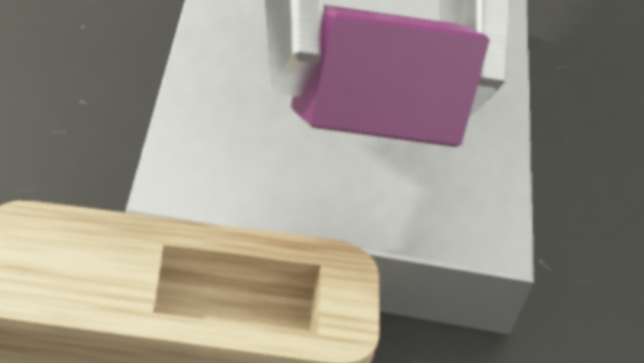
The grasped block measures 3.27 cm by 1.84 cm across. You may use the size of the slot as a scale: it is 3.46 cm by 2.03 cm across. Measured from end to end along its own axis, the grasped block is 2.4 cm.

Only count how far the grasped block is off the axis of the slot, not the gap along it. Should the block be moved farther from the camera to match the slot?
No
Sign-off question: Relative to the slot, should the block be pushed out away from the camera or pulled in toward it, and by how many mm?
In toward the camera, 34.6 mm
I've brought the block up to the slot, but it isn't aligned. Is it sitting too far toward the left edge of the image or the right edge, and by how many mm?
The right edge, 19.9 mm
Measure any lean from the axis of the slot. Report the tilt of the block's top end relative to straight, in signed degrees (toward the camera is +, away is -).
-29°
